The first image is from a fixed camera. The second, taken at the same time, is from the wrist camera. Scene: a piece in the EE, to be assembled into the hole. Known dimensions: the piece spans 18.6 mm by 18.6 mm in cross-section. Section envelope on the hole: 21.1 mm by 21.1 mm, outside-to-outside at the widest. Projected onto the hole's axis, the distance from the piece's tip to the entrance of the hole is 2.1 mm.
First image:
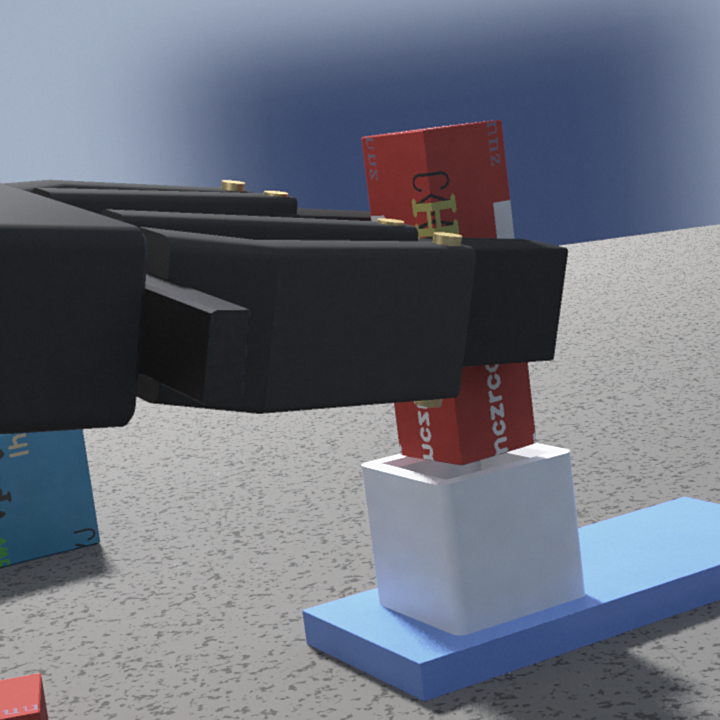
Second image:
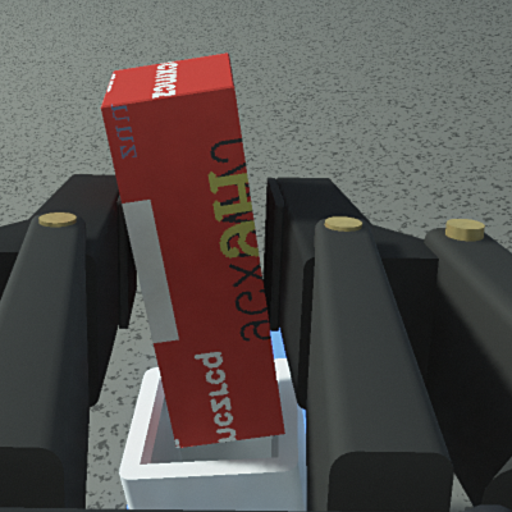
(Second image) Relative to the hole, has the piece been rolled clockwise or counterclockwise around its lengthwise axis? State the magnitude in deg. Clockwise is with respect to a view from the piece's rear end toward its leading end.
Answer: counterclockwise, 6.1°
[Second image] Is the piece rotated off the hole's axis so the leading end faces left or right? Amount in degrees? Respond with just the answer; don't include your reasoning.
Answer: 0.0°
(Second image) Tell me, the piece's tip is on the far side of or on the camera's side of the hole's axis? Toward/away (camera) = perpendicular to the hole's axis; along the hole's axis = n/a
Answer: camera's side
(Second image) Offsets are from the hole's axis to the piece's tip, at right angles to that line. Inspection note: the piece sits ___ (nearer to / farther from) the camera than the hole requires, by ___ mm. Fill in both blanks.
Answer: Nearer to, 1.4 mm
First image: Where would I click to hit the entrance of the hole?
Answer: [463, 457]
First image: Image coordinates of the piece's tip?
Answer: [468, 449]
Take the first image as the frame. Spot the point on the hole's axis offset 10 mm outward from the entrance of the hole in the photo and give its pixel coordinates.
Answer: [457, 407]
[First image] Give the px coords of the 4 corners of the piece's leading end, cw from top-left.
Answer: [400, 455], [473, 435], [536, 443], [462, 466]
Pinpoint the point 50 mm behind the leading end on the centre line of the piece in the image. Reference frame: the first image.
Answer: [437, 189]
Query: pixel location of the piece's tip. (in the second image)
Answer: [228, 406]
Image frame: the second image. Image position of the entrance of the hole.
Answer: [213, 413]
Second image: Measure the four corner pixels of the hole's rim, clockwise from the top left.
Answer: [165, 381], [272, 373], [270, 451], [148, 458]
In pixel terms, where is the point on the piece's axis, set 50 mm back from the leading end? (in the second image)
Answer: [181, 148]
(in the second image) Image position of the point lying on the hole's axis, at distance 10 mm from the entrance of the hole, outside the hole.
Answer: [205, 369]
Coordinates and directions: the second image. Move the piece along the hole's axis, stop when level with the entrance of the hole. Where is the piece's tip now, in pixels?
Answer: [230, 415]
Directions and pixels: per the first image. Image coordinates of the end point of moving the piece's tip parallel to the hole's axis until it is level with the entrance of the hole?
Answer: [469, 460]
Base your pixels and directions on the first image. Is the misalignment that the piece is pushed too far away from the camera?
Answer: No
